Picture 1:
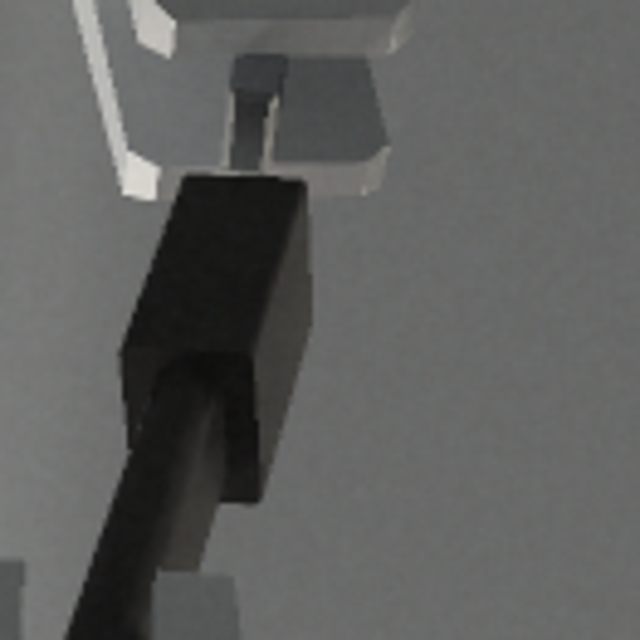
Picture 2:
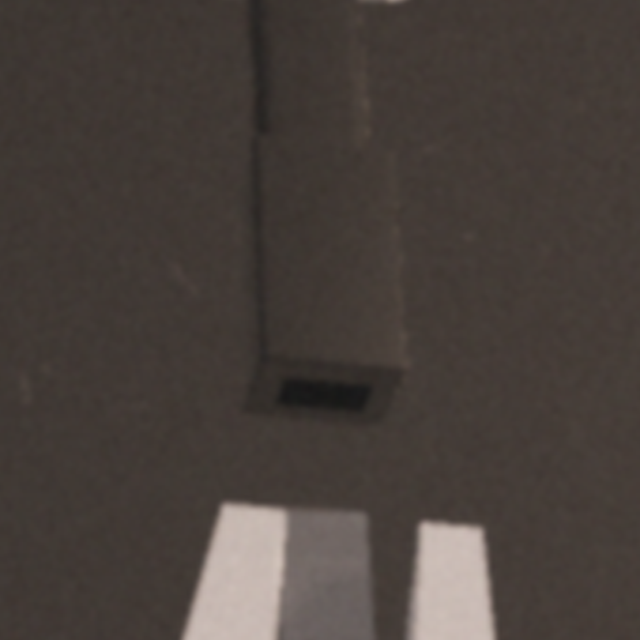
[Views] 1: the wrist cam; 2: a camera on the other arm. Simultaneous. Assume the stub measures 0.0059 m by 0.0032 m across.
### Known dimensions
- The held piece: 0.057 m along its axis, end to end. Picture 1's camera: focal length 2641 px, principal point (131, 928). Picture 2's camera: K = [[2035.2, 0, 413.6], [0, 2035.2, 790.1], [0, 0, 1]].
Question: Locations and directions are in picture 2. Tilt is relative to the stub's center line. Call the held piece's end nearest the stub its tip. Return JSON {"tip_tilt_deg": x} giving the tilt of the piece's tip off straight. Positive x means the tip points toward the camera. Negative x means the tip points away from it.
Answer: {"tip_tilt_deg": -5}
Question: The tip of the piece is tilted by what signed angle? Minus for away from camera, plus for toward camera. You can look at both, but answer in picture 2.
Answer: -5°
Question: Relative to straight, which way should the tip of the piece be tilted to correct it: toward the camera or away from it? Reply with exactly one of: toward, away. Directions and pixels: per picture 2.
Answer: toward
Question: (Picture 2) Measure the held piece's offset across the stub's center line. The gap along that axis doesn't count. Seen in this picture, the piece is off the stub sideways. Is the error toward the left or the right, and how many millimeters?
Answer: Toward the right, 1 mm
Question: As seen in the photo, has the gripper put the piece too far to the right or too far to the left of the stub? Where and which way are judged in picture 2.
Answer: It has put it too far to the right.
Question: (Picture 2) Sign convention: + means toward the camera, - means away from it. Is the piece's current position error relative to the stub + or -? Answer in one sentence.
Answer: The error is -.
